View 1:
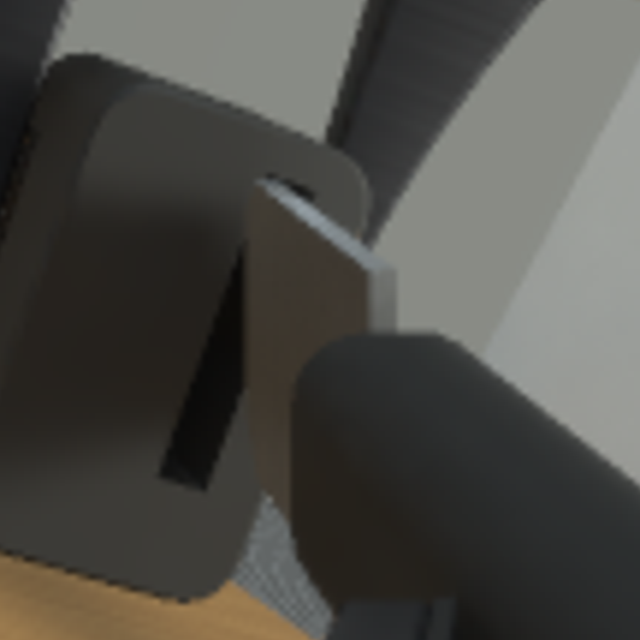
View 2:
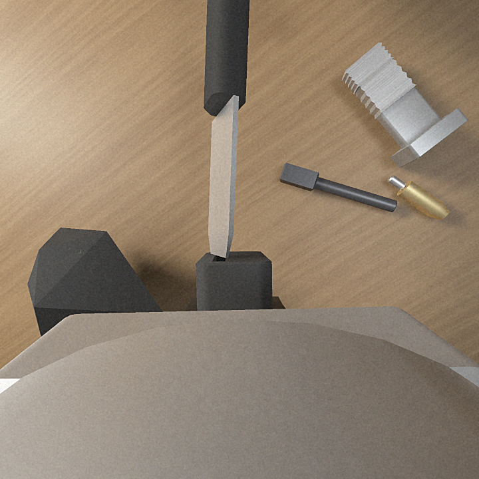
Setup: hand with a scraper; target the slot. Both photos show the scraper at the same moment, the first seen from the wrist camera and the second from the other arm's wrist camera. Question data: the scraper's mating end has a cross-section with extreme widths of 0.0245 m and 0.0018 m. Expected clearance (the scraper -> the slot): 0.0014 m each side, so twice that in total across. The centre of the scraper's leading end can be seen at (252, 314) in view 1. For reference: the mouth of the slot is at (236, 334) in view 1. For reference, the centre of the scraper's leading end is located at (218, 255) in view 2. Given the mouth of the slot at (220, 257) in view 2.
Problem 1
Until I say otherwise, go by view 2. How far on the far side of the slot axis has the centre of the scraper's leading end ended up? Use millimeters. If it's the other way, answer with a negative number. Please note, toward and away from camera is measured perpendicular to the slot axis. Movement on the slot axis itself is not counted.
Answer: -2.0
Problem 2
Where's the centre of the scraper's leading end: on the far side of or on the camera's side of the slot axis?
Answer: camera's side
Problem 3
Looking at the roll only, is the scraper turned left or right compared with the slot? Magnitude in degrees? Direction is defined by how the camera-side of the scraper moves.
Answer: right, 21 degrees
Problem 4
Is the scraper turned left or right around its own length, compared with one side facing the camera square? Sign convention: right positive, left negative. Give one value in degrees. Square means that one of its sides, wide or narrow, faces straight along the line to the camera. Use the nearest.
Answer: +18
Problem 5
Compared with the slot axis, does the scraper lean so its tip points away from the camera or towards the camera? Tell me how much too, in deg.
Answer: towards, 1 degree
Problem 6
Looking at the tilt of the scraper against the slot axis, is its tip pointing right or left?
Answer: left
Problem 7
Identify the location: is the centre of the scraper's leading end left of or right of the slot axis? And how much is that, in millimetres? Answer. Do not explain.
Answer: left, 0.5 mm
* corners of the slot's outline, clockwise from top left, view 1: (267, 174), (316, 191), (206, 492), (156, 477)
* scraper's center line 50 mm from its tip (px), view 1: (373, 447)
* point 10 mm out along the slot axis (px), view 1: (263, 356)
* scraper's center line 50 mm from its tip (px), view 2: (223, 118)
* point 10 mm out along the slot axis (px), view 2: (219, 230)
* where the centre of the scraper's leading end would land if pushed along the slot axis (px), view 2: (218, 257)
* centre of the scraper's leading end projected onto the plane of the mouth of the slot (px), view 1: (249, 312)
